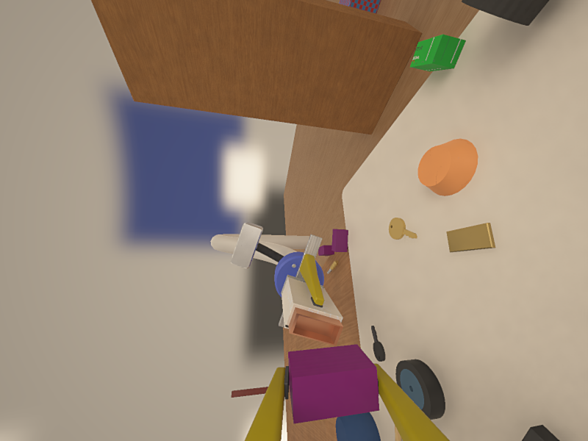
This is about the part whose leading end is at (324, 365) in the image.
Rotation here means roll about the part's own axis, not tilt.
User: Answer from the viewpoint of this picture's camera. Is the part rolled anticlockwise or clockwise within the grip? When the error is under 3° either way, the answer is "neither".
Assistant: neither
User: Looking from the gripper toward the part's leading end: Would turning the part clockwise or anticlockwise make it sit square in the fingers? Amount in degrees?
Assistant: 0°
